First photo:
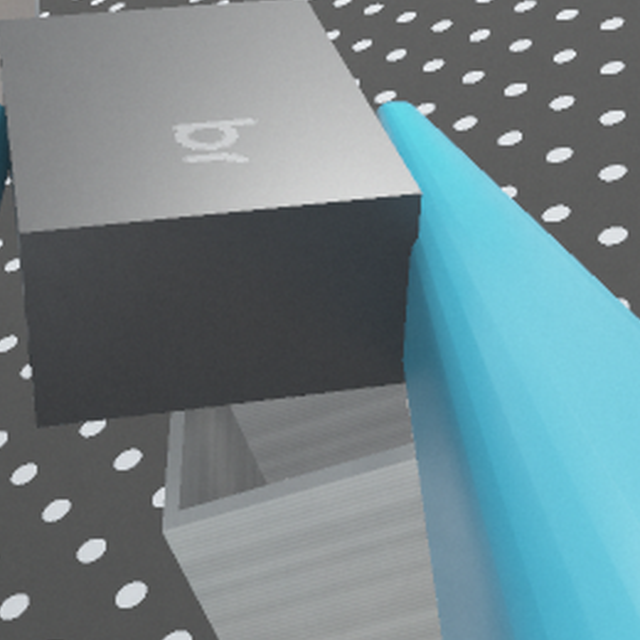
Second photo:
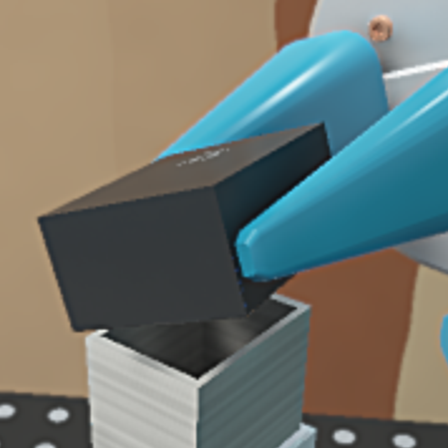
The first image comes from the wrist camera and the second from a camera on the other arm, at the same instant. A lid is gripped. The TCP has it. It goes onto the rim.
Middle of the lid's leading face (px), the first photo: (188, 275)
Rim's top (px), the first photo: (289, 375)
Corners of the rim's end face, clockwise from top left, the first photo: (178, 315), (396, 246), (432, 453), (161, 531)
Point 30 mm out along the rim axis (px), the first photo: (147, 53)
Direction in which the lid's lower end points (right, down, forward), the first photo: [0.00, 0.87, 0.49]
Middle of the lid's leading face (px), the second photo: (216, 280)
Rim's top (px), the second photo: (200, 321)
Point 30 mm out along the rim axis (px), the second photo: (203, 125)
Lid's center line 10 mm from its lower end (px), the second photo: (197, 210)
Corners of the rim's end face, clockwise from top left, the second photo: (85, 337), (203, 266), (311, 306), (197, 388)
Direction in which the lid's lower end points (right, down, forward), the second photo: [0.27, 0.92, 0.29]
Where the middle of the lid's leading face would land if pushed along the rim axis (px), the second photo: (214, 341)
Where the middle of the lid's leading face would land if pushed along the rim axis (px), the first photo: (232, 370)
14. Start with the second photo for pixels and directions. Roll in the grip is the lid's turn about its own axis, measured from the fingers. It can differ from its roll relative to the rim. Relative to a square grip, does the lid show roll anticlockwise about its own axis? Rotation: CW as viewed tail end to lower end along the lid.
Yes
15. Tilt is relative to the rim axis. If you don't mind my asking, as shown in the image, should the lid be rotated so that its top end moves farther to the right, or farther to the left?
Its top end should move 15° farther to the right.
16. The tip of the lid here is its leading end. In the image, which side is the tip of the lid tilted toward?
Right
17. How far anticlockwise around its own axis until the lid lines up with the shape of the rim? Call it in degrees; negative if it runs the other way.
-11
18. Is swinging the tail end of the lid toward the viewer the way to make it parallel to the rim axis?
Yes
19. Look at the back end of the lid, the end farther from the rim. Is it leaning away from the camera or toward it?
Away
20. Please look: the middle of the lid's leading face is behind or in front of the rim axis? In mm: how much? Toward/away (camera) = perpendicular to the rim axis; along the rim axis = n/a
In front, 5.4 mm
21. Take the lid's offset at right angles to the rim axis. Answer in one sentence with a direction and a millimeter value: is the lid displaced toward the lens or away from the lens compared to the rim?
It is displaced 5.4 mm toward the lens.
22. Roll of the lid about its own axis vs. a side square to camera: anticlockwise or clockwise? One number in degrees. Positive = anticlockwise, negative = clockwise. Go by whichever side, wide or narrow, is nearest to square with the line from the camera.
-32
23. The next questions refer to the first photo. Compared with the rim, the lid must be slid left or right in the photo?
Right
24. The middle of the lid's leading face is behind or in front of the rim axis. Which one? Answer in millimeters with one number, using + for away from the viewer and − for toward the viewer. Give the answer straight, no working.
4.2
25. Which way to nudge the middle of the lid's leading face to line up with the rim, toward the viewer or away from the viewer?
Toward
